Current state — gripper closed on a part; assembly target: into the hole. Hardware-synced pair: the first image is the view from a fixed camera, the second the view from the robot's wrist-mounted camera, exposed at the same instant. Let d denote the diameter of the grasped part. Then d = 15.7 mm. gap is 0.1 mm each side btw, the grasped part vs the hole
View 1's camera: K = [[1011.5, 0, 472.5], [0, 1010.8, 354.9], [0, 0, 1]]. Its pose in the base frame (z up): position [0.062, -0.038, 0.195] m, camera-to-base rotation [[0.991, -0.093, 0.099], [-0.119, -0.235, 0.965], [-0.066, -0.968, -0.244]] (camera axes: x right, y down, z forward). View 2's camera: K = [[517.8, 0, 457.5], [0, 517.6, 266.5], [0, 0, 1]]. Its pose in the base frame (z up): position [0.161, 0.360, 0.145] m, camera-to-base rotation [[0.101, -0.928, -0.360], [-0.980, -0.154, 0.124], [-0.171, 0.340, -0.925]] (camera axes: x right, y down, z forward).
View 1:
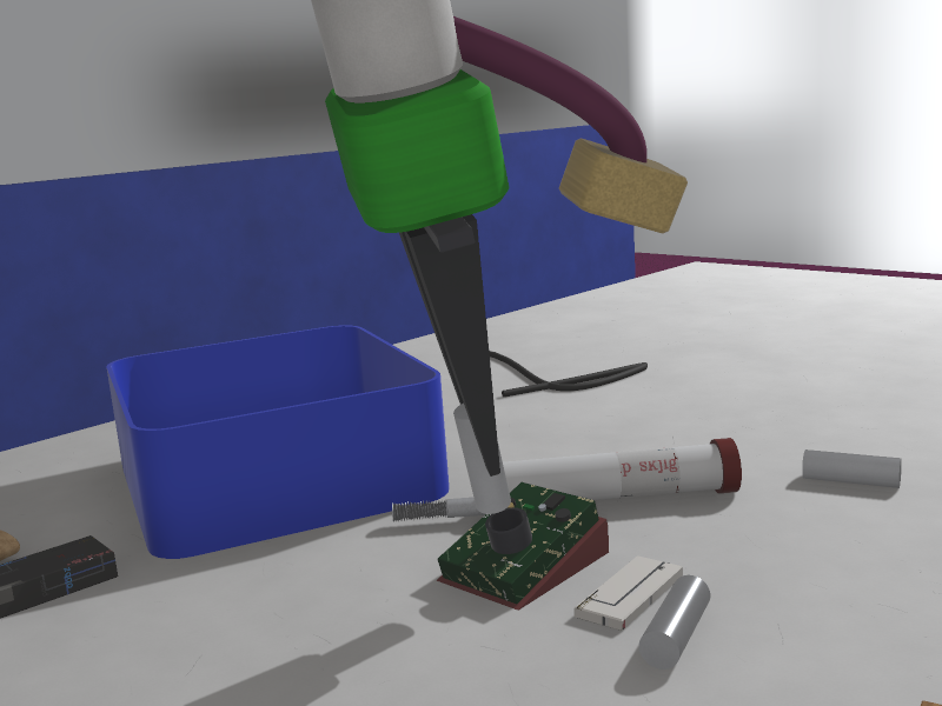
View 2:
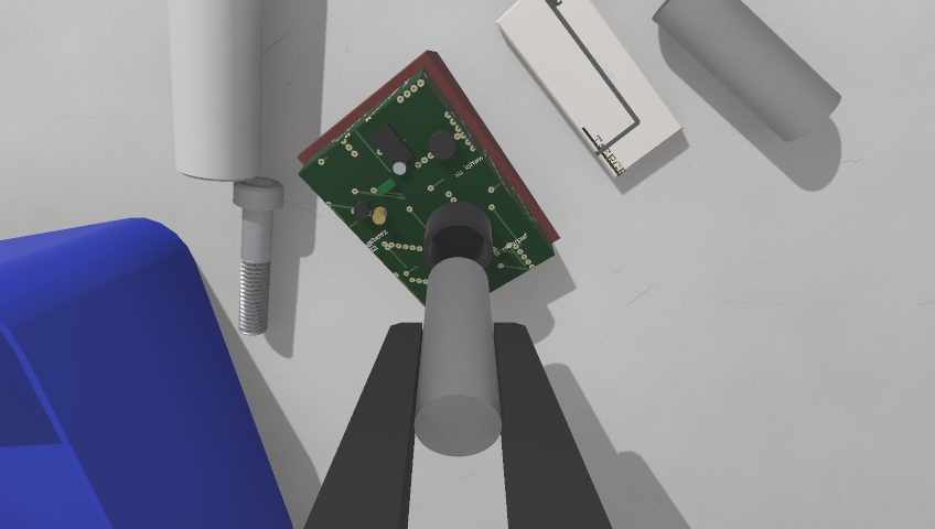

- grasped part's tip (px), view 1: x=493, y=503
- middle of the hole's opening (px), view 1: x=506, y=520
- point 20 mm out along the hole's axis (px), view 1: x=496, y=483
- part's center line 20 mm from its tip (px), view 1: x=484, y=465
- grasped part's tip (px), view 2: x=457, y=283
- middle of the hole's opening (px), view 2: x=457, y=251
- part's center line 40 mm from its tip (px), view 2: x=457, y=394
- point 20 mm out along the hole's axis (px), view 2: x=456, y=293
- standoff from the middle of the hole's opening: 11 mm
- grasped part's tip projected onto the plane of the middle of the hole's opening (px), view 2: x=458, y=261
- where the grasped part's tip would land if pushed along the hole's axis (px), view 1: x=499, y=522
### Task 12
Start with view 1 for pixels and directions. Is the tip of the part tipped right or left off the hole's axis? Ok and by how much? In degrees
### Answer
left, 1.9°
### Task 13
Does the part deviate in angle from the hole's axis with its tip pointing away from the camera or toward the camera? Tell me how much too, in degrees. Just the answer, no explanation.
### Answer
away, 0.9°
